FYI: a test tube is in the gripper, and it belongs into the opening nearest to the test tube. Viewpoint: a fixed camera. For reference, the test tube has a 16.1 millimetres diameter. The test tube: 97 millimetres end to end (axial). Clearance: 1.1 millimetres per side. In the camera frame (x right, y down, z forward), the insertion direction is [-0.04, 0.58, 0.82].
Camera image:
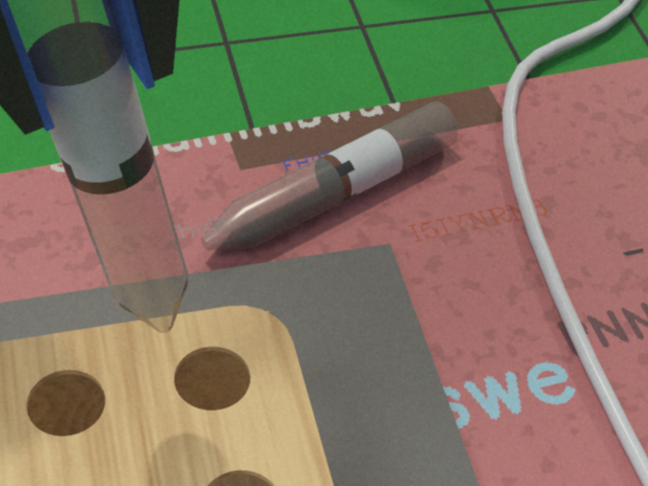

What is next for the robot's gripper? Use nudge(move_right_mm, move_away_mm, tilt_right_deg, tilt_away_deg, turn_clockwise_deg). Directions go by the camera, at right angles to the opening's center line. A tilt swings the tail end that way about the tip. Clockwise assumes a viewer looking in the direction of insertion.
nudge(10.2, 3.5, 8, -2, 0)
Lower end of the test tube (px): (164, 325)
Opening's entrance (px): (212, 377)
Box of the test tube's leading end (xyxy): [154, 318, 173, 333]
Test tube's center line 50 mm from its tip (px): (108, 156)
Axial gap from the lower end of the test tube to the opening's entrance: 27.0 mm
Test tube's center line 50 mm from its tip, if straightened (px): (149, 160)
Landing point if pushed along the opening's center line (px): (170, 392)
